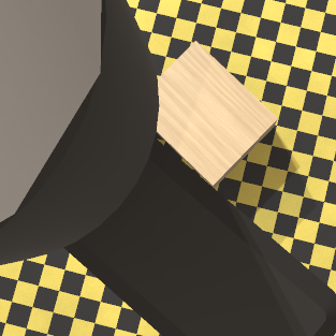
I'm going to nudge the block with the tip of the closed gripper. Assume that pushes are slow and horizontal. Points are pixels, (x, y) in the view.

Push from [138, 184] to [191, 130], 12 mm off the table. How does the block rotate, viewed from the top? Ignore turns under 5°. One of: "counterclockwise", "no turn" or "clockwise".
no turn
